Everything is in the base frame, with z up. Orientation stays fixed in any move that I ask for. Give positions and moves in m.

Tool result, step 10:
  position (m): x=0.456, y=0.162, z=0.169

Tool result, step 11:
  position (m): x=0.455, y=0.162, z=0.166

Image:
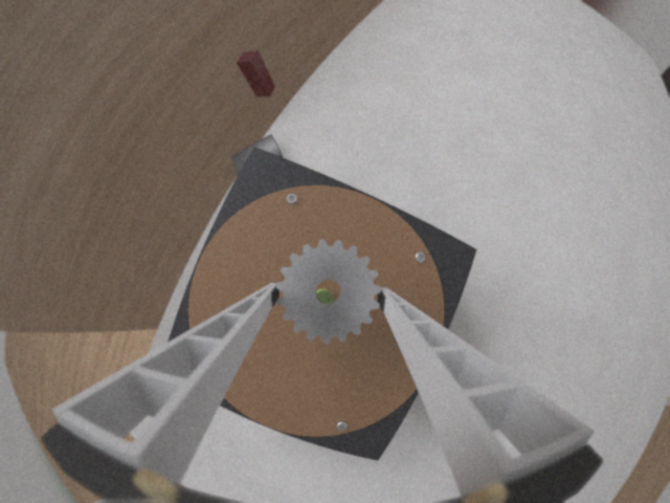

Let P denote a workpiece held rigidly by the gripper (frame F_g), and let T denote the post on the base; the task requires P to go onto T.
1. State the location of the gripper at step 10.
x=0.456, y=0.162, z=0.169
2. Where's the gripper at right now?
x=0.455, y=0.162, z=0.166
